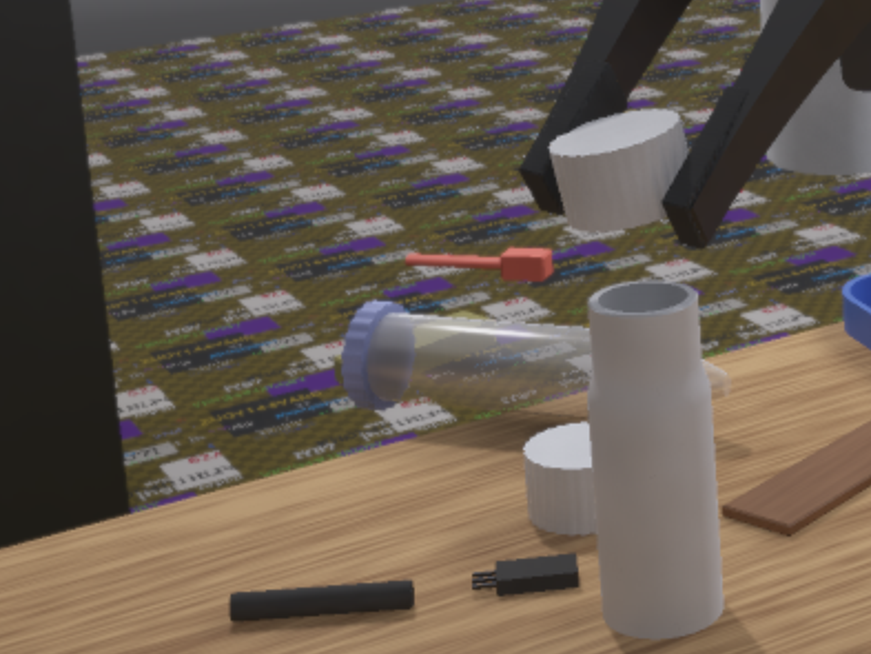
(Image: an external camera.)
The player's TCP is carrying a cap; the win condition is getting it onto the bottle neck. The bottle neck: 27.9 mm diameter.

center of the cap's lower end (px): [633, 206]
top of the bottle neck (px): [642, 297]
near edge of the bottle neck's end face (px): [644, 314]
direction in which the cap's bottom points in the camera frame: [0.22, 0.95, 0.21]
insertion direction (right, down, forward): [0.06, 0.98, 0.19]
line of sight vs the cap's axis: 72.8°
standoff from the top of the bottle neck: 23.4 mm
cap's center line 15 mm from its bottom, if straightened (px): [629, 149]
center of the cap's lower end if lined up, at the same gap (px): [637, 208]
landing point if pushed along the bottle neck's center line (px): [638, 295]
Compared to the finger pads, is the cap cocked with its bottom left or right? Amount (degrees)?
13.4° right
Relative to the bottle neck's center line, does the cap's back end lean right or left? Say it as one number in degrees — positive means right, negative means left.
-9.8
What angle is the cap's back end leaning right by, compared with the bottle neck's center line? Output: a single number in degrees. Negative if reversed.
-9.8
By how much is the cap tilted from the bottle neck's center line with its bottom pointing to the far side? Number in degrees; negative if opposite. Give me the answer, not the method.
1.3
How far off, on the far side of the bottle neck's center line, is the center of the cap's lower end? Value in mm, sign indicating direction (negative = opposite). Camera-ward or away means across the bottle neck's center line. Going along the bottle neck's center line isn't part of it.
1.3
